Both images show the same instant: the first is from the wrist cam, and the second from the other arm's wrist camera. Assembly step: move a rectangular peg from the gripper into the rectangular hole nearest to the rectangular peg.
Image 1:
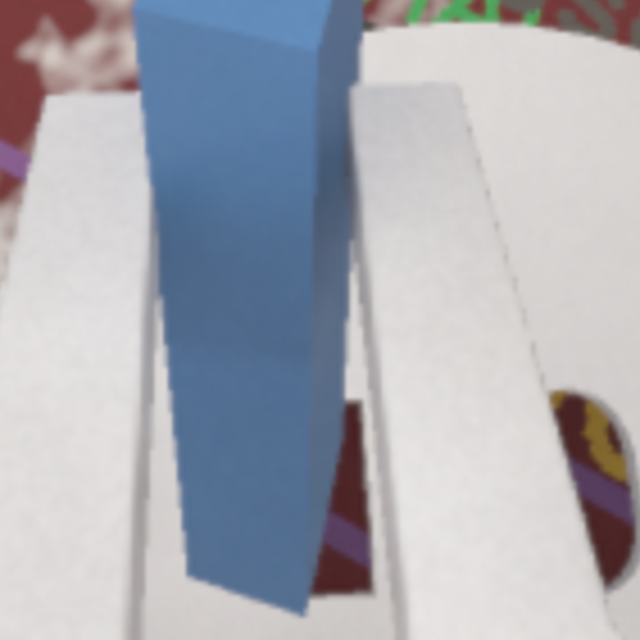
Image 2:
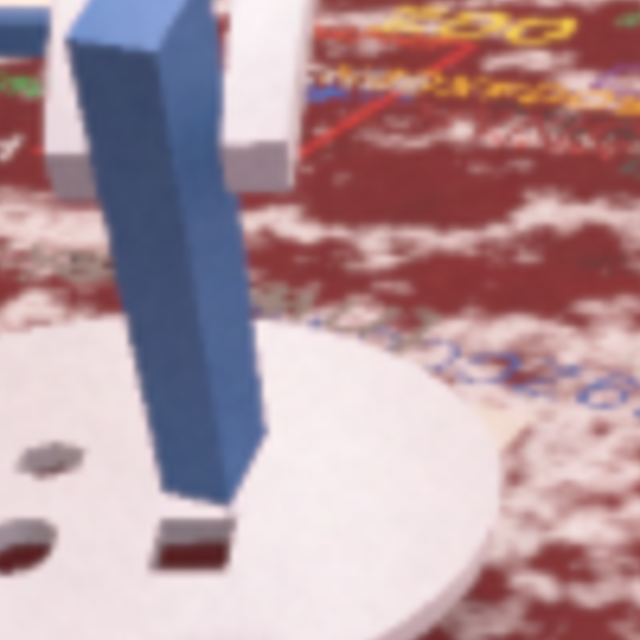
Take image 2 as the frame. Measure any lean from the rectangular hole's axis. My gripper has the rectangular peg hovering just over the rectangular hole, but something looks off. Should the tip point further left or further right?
Further left.
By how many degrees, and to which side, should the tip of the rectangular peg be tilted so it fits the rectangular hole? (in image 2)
4° to the left
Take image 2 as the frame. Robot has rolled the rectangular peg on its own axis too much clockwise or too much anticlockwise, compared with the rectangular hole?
clockwise
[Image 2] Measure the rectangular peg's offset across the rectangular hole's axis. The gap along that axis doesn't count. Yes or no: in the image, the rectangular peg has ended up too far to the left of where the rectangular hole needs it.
No
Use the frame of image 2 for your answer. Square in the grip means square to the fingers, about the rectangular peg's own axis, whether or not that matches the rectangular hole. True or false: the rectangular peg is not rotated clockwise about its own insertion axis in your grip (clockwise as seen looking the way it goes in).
False
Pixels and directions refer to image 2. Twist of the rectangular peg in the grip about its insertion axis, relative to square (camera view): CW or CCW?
CW
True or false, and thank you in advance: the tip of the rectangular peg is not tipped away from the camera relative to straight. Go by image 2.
False
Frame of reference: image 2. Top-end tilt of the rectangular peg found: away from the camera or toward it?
The top end is tilted 22° toward the camera.
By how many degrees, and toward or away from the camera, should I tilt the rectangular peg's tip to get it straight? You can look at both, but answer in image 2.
22 degrees, toward the camera.
